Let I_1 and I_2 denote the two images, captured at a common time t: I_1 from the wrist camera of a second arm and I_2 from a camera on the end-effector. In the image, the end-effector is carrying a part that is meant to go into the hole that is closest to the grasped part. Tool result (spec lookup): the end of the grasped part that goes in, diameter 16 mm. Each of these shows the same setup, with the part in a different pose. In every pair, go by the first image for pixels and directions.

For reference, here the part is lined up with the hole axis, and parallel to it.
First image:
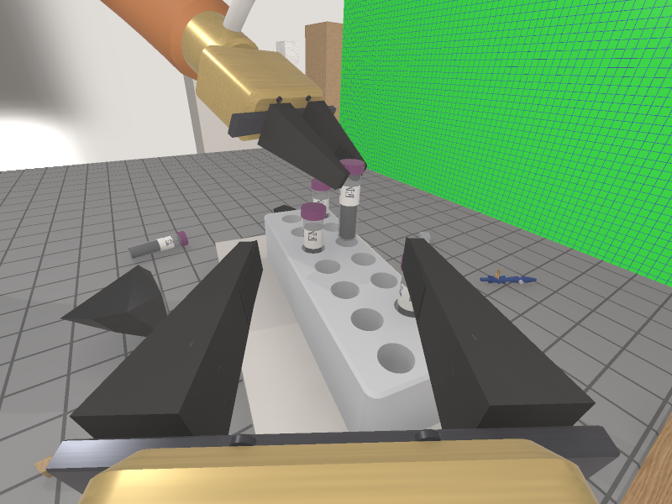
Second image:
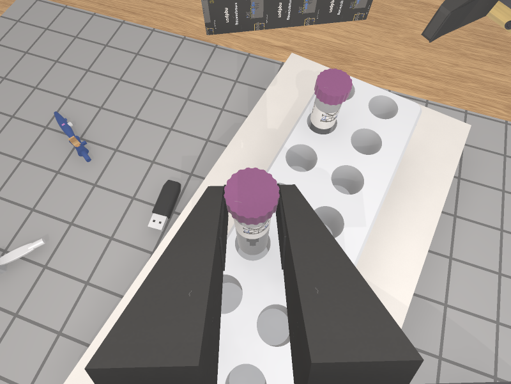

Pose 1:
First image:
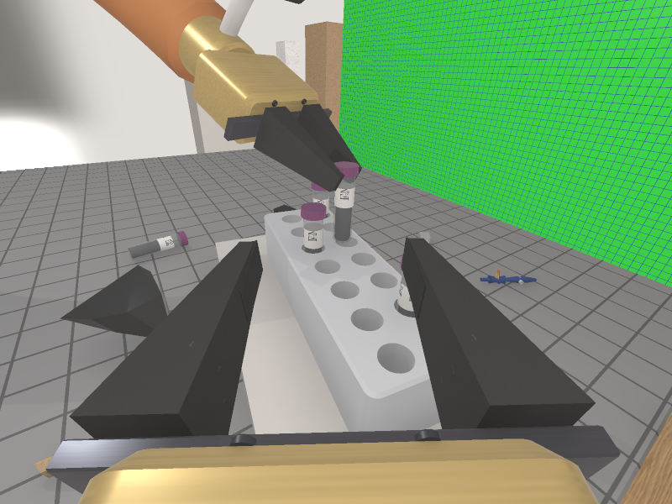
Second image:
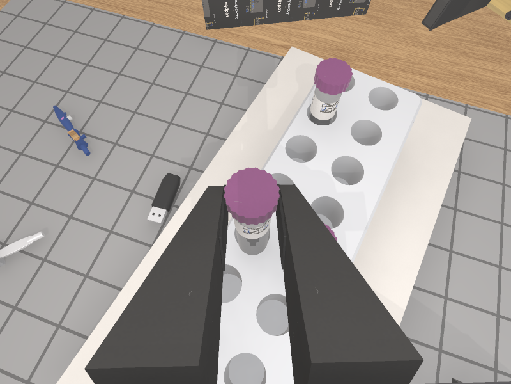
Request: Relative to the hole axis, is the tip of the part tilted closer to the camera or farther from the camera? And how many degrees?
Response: 0°

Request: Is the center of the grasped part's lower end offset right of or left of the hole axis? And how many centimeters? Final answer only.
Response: Left, 0.42 cm

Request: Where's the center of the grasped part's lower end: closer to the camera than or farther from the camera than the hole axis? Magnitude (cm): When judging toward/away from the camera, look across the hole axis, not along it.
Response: Farther, 0.25 cm
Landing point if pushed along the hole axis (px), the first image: (342, 239)

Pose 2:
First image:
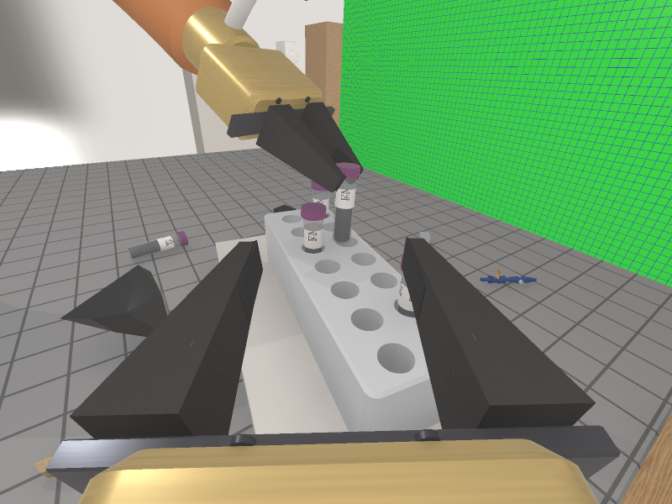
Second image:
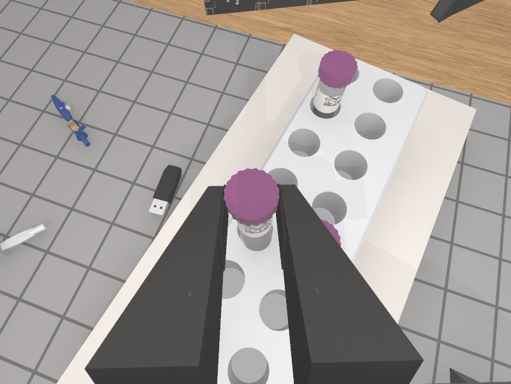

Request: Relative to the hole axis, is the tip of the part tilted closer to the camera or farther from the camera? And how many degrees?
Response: Closer, 2°

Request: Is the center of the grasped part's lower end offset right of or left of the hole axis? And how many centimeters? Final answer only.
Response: Left, 0.46 cm

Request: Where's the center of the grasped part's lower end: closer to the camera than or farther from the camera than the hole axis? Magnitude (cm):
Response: Farther, 0.18 cm
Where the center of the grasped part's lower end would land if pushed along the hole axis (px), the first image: (341, 240)

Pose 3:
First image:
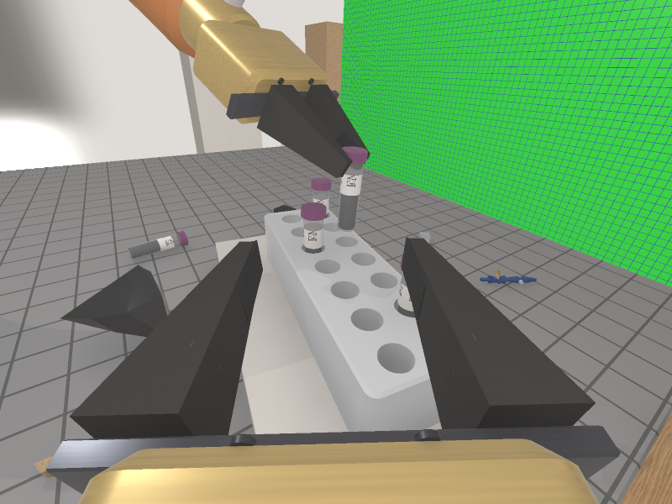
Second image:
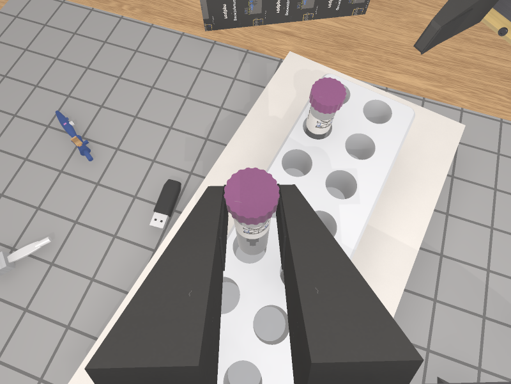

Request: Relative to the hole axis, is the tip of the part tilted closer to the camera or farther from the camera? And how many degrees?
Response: Farther, 2°

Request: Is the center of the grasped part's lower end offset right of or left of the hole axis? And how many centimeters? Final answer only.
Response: Left, 0.10 cm

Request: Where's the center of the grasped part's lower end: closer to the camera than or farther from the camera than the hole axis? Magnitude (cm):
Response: Closer, 0.16 cm
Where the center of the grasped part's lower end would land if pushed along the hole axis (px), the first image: (345, 242)

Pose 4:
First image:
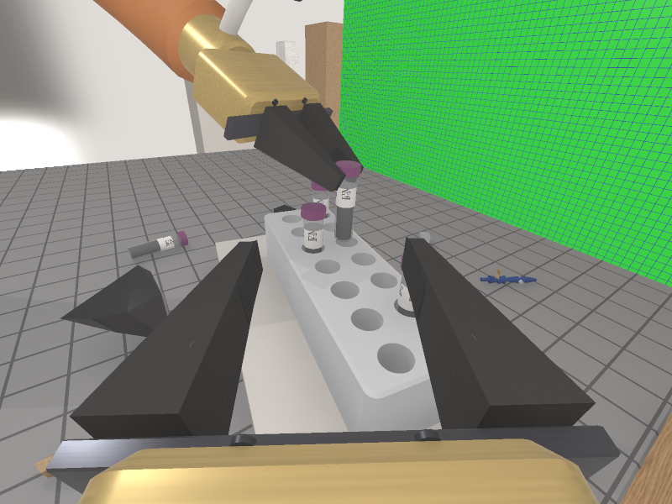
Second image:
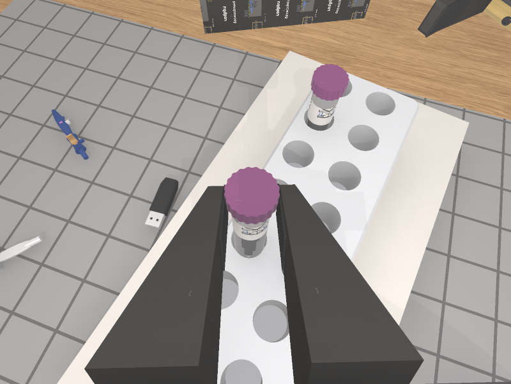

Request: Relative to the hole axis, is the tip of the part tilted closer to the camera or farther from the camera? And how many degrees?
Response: Farther, 2°

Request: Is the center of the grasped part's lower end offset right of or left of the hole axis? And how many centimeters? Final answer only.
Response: Left, 0.32 cm

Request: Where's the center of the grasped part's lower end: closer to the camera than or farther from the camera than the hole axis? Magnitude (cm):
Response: Farther, 0.19 cm
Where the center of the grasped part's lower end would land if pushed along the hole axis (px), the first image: (343, 240)
